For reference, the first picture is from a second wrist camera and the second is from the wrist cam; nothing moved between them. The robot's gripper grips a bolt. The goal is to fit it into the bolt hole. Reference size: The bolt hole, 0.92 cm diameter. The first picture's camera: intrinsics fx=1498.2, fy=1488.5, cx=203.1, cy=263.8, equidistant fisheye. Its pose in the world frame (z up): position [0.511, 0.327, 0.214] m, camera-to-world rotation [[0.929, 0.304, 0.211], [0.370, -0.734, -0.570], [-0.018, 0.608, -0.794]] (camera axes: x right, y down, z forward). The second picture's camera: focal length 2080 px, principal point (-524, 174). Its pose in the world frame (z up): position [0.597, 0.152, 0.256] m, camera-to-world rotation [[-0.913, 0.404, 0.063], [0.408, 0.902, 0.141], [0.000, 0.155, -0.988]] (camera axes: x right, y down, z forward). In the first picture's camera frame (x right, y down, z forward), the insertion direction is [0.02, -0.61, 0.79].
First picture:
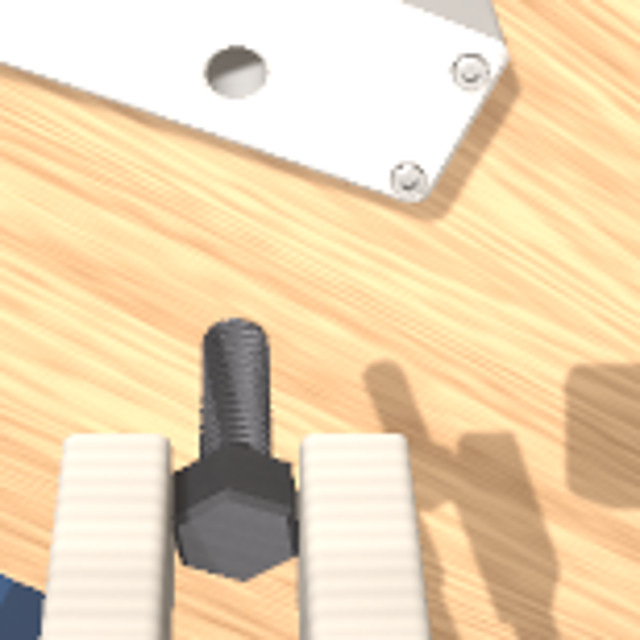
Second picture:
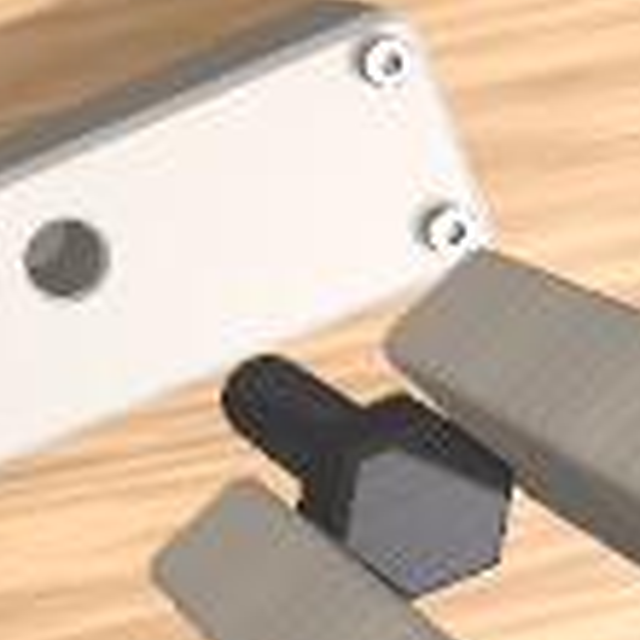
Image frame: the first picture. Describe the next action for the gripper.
It's lined up and straight, so push it straight in.
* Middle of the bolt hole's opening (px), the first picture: (236, 76)
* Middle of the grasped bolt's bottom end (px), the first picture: (235, 342)
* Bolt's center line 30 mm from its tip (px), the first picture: (236, 532)
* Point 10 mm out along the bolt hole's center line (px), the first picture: (236, 111)
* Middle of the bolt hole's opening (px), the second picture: (65, 259)
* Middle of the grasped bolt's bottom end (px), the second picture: (264, 397)
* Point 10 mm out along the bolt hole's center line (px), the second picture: (90, 276)
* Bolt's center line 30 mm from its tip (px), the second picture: (418, 505)
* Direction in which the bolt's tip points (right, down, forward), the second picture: [0.00, -0.16, 0.99]
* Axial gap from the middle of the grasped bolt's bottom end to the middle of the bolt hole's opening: 61.6 mm
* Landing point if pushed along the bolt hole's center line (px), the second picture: (66, 258)
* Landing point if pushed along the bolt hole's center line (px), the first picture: (236, 76)
